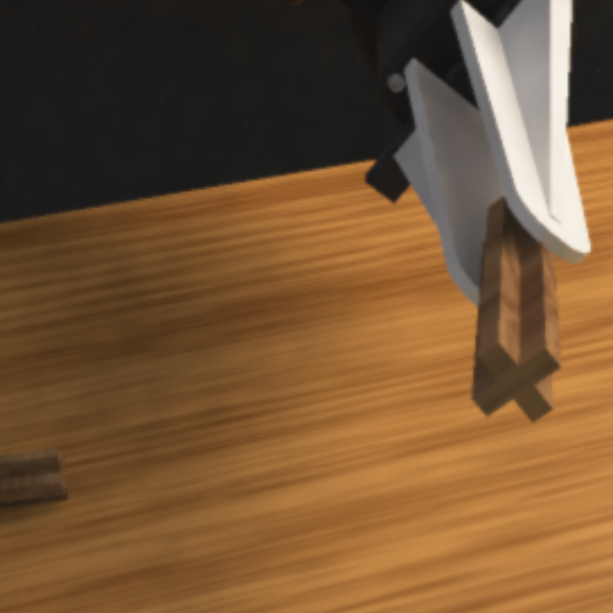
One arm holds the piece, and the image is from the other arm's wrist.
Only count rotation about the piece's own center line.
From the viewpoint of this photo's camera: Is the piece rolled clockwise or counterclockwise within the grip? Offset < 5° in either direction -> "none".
Clockwise
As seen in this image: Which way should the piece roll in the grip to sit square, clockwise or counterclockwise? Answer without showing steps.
Counterclockwise
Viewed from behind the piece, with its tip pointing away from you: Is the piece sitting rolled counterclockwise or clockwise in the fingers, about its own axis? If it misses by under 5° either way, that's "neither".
Counterclockwise
